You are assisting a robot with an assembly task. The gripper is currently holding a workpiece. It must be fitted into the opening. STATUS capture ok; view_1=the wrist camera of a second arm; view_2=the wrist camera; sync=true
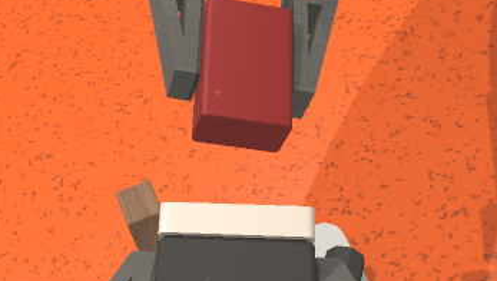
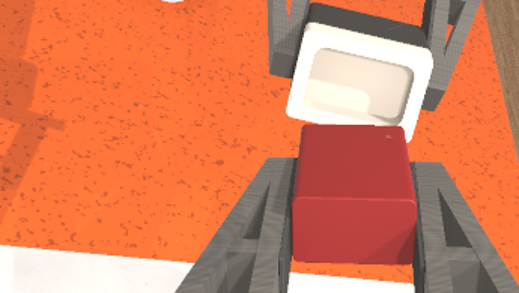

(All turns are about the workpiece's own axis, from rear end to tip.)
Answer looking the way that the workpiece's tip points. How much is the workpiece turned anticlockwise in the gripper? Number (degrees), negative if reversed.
0
